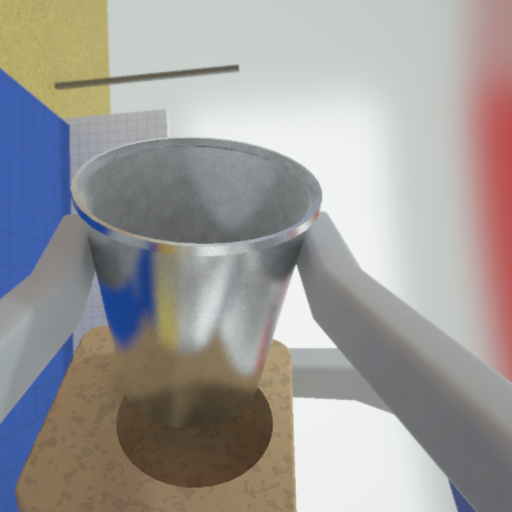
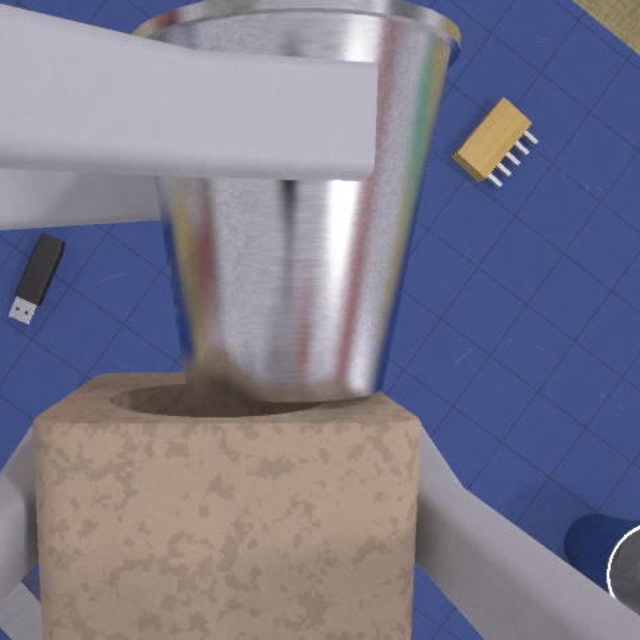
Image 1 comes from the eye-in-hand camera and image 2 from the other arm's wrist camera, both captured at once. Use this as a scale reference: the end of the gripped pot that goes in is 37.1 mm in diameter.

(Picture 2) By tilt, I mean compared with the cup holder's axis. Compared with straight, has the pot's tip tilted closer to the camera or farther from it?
Farther from the camera.

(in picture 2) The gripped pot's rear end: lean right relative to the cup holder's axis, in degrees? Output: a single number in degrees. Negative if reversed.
0

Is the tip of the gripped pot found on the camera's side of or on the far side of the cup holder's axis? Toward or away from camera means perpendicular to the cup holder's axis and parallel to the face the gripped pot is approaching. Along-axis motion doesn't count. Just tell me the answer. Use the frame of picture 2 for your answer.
far side

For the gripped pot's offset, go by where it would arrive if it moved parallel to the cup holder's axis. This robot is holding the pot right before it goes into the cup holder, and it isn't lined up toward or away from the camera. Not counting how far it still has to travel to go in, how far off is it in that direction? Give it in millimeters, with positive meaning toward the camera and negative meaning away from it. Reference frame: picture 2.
-3.3 mm
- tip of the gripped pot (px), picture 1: [189, 372]
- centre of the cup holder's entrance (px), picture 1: [194, 416]
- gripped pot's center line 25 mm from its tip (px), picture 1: [192, 297]
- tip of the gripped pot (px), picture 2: [283, 381]
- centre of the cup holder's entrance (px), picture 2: [217, 397]
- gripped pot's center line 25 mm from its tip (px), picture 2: [286, 246]
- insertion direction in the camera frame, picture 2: [0.00, 0.99, 0.16]
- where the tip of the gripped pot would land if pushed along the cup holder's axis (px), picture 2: [282, 395]
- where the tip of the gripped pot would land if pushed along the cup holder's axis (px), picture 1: [189, 379]

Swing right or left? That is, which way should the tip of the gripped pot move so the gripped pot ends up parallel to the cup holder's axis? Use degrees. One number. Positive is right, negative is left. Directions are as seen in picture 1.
3

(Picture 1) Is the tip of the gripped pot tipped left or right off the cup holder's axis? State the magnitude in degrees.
3 degrees left
